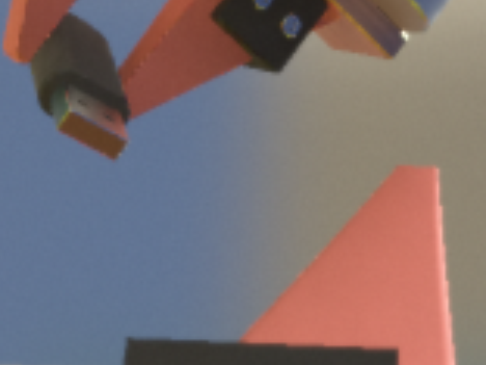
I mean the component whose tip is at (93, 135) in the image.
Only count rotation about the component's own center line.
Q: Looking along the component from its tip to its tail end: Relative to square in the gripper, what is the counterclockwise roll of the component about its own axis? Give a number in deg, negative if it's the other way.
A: 11.7
